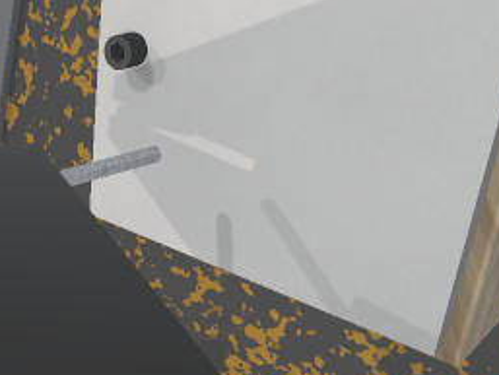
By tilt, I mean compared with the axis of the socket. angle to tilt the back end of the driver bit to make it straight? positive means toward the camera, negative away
+14°

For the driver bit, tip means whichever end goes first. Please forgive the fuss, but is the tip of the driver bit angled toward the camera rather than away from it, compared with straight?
Yes

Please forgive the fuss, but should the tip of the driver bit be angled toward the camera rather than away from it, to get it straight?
No

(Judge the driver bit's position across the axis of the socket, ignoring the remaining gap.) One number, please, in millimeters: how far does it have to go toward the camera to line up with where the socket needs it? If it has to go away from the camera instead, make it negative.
-10.5 mm

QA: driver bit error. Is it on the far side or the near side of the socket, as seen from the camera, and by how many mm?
Near side, 10.5 mm

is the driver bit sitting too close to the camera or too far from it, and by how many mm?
too close to the camera, 10.5 mm

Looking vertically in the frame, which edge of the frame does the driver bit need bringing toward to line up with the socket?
The top edge

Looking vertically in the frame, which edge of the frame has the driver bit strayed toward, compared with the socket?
The bottom edge

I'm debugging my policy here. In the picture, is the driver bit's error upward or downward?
Downward
